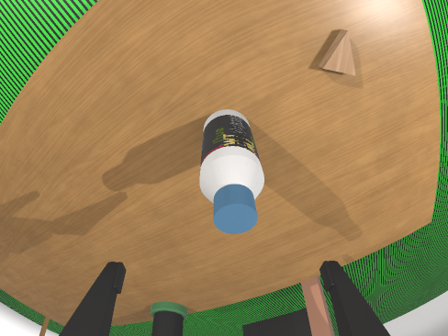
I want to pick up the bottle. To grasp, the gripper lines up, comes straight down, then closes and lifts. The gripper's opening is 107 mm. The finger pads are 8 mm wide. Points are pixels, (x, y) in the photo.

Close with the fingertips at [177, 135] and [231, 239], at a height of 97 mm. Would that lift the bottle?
No
